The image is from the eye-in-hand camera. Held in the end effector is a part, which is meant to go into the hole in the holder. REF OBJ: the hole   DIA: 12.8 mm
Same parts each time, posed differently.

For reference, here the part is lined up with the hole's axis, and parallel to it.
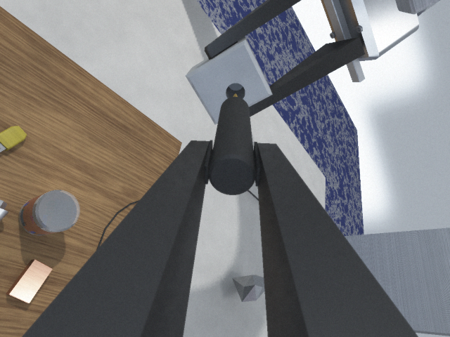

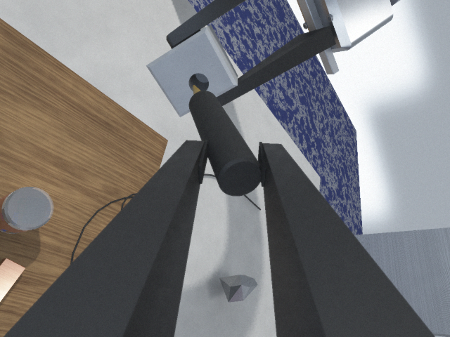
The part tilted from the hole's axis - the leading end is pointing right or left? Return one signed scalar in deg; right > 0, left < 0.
-16.2
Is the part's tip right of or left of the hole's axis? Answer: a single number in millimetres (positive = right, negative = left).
-2.6
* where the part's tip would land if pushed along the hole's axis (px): (194, 85)
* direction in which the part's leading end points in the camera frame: [-0.24, -0.53, 0.82]
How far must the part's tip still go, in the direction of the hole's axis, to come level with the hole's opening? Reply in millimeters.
Unclear when looking along the axis: about 0 to 13 mm. A look from the side would settle it.

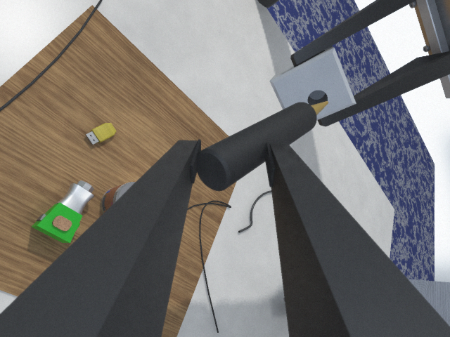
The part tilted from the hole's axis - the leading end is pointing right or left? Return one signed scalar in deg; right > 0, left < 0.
23.3
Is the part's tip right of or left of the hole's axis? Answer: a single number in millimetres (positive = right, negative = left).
4.4
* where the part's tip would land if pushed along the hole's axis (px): (325, 95)
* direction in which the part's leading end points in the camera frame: [0.62, -0.38, 0.69]
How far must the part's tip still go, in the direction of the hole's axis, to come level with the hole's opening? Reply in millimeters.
Unclear when looking along the axis: about 12 to 34 mm. A look from the side would settle it.

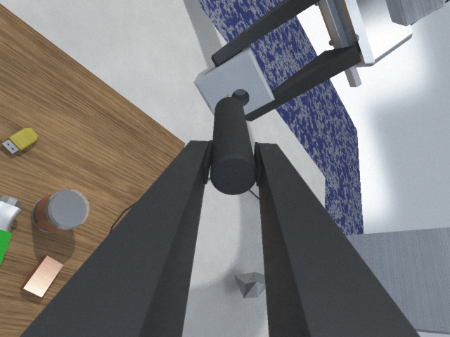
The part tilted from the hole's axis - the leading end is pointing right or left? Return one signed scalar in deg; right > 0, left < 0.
-2.8
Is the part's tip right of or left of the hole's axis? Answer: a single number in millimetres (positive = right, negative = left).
-8.1
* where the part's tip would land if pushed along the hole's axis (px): (229, 88)
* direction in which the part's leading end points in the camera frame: [-0.01, -0.48, 0.88]
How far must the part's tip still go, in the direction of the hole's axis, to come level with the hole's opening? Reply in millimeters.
Unclear from this far: about 6 to 29 mm. A closer look would settle it.

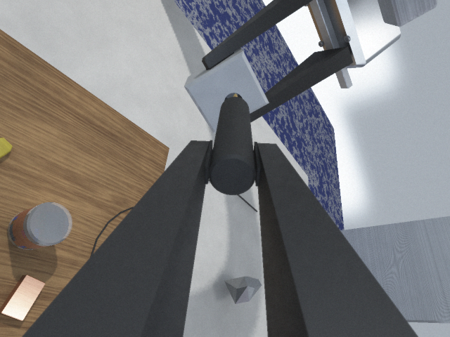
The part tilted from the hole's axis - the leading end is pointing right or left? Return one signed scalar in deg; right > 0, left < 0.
4.2
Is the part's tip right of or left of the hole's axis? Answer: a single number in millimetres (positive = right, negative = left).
2.2
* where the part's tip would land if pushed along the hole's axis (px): (234, 92)
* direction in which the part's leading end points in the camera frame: [0.04, -0.48, 0.88]
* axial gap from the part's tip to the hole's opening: 7.9 mm

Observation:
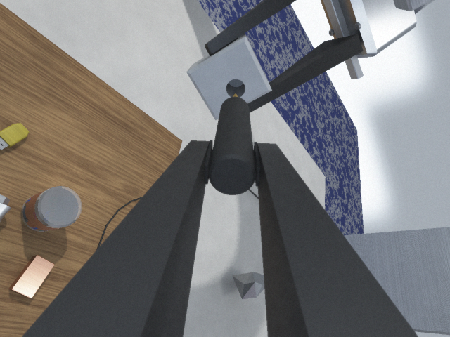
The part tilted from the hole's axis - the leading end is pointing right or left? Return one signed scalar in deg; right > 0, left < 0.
0.0
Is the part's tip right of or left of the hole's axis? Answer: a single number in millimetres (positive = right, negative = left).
-0.1
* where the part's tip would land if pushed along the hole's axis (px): (235, 91)
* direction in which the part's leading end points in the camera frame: [0.04, -0.48, 0.88]
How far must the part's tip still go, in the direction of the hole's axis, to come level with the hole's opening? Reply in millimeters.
Unclear when looking along the axis: about 0 to 20 mm. A look from the side would settle it.

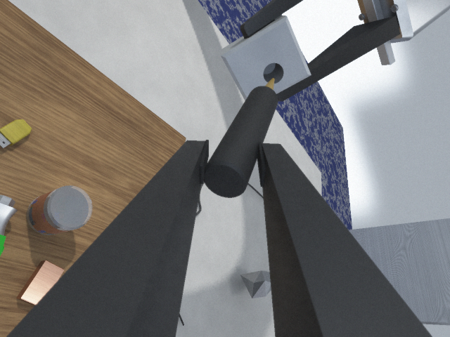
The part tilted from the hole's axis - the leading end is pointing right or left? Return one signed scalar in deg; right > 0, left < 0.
17.1
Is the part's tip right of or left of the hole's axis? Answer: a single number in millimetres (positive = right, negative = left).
-1.0
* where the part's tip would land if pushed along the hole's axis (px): (271, 77)
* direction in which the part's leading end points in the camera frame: [0.29, -0.57, 0.77]
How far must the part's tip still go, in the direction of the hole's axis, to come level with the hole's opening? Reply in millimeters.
Unclear when looking along the axis: about 0 to 16 mm. A look from the side would settle it.
